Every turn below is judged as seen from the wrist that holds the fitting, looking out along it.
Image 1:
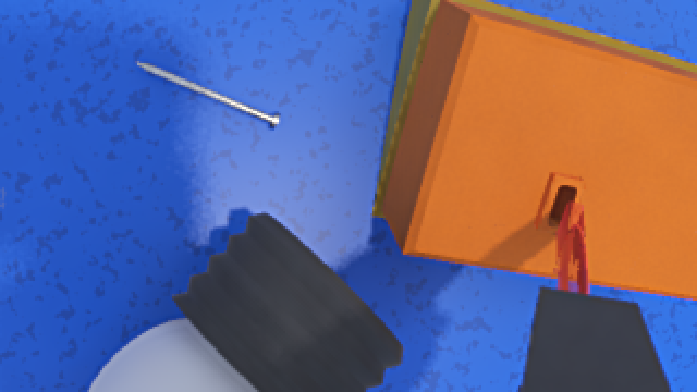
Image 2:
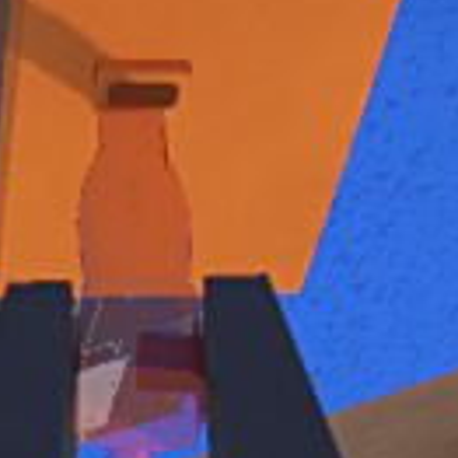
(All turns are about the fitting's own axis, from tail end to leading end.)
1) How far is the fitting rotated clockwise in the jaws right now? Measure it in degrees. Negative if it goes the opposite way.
+7
